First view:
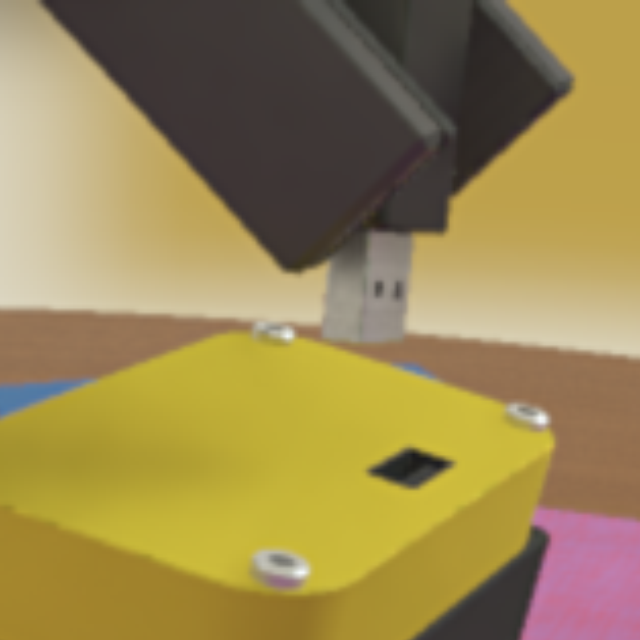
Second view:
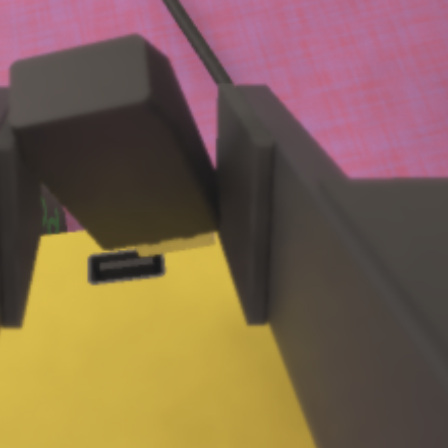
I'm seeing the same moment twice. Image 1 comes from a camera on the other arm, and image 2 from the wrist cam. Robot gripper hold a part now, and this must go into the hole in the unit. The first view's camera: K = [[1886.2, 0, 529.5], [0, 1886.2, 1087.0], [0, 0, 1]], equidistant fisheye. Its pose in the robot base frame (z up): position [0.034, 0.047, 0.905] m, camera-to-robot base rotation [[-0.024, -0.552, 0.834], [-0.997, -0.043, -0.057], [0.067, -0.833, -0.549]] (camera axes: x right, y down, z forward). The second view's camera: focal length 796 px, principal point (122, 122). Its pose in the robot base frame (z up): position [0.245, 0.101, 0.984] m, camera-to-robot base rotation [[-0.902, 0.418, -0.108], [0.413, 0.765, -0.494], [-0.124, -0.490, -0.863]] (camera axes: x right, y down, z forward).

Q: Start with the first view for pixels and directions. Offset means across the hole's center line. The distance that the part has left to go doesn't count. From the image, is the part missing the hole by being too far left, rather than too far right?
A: Yes
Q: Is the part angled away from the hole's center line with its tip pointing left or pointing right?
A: right
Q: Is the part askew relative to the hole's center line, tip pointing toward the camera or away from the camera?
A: toward
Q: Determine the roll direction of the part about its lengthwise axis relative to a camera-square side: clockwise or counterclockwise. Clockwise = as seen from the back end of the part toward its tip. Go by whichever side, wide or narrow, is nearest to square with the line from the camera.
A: clockwise
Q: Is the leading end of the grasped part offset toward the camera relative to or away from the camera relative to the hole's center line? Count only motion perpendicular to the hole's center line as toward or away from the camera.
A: toward
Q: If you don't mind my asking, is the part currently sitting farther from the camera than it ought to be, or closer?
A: closer
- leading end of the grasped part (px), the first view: (363, 341)
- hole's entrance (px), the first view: (411, 467)
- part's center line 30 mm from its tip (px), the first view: (391, 61)
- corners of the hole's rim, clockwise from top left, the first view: (368, 473), (411, 448), (452, 462), (411, 488)
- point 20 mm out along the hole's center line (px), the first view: (455, 299)
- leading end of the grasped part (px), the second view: (176, 238)
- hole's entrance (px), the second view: (125, 265)
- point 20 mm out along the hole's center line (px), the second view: (109, 199)
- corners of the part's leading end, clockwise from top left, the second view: (138, 231), (212, 218), (216, 245), (141, 257)
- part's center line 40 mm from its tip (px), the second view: (102, 121)
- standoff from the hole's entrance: 15.0 mm
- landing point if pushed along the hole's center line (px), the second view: (184, 286)
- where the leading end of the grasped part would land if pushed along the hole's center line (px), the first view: (332, 472)
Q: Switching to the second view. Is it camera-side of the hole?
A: Yes.
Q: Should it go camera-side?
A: No.
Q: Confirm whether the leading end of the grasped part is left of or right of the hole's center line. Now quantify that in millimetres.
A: right, 9.2 mm
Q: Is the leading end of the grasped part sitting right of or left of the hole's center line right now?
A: right
